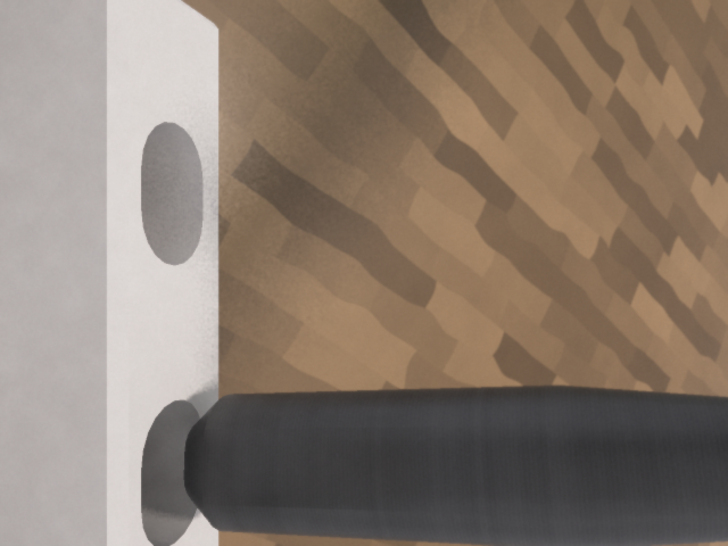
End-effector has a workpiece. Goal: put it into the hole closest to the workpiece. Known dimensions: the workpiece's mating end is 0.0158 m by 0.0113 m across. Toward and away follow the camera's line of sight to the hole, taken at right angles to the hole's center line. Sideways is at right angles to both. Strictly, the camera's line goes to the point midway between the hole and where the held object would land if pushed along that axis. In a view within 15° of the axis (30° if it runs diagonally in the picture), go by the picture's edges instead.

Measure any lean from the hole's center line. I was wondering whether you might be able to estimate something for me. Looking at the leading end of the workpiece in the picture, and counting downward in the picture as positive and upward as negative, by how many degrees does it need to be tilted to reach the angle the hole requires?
-4°
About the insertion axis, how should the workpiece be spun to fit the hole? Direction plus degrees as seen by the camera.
CCW 11°
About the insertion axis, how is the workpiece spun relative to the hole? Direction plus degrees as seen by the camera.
CW 11°
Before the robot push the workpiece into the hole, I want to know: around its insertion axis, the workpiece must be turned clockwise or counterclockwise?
Counterclockwise
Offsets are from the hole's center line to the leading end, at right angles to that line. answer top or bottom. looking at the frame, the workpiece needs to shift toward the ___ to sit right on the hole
bottom
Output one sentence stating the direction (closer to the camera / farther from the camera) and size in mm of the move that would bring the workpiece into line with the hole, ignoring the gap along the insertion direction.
Move it 2 mm closer to the camera.
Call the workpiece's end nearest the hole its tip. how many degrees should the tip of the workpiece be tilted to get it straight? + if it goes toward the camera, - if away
+3°
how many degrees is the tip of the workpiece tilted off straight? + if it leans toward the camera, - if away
-3°
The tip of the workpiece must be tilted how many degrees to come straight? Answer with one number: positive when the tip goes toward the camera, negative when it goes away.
+3°
